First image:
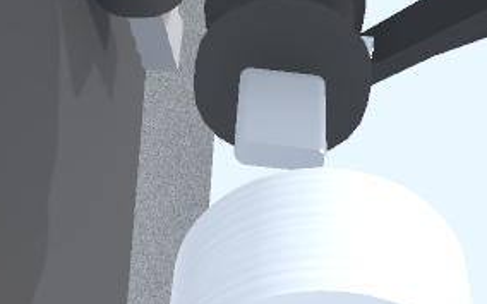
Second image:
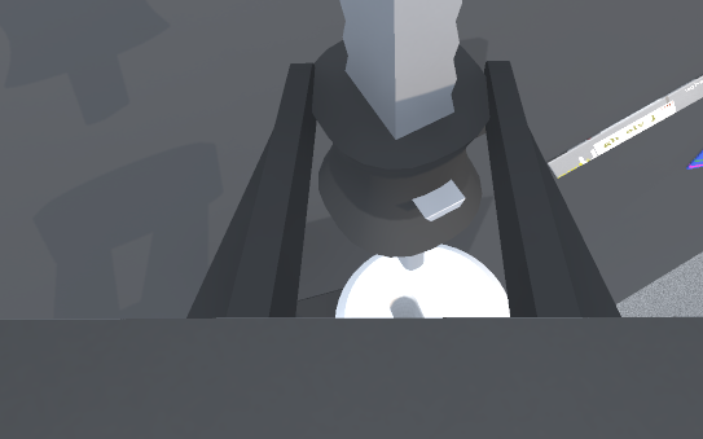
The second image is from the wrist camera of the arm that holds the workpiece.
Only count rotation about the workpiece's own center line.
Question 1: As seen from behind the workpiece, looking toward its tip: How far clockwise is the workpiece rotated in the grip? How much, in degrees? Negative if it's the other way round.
-30.1

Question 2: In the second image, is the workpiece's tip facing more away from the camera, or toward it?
away

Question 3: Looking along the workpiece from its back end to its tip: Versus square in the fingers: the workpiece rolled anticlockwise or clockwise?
anticlockwise
